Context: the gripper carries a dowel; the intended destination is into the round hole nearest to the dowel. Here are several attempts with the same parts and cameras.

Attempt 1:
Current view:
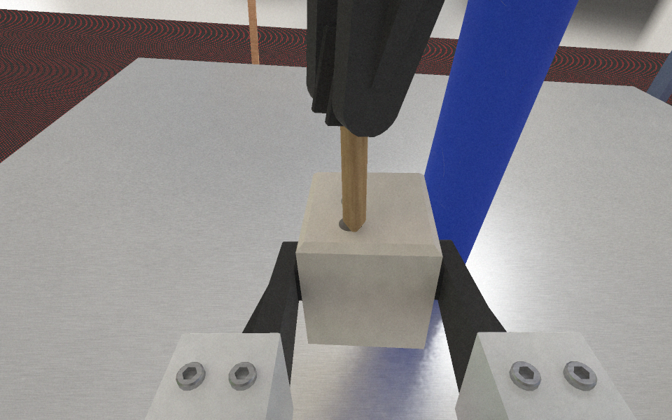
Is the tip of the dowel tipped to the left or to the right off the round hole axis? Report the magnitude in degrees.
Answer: 0°
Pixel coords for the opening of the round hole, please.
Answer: (350, 223)

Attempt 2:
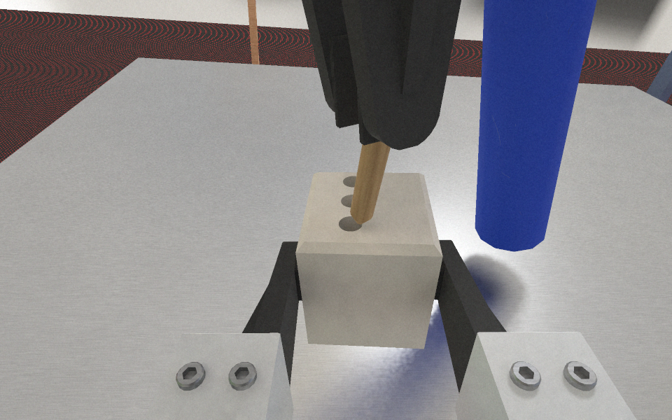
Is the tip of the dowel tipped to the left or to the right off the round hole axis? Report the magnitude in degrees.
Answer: left, 7°
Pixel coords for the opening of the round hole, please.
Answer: (350, 223)

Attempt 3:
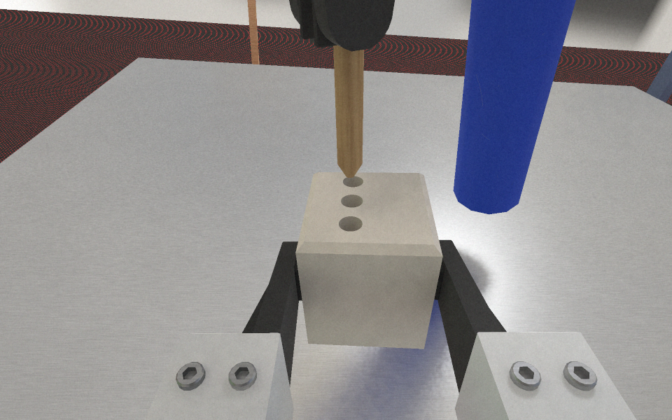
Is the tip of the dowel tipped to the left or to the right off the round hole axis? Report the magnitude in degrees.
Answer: 0°
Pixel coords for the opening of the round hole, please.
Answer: (350, 223)
